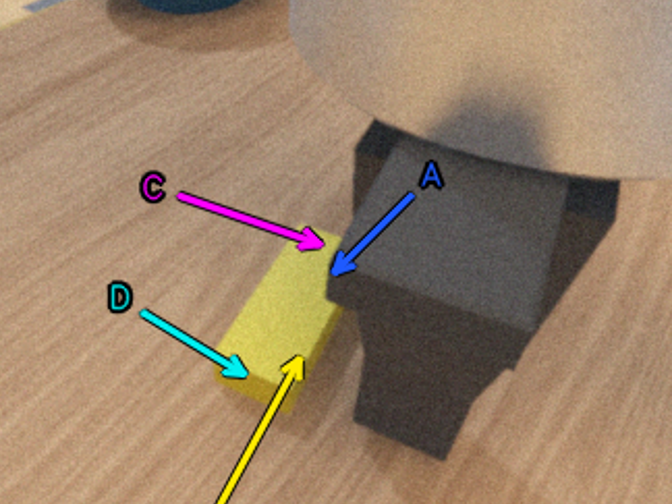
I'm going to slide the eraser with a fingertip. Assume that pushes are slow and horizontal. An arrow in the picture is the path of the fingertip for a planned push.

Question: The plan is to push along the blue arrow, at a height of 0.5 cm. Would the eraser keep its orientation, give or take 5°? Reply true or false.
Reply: true
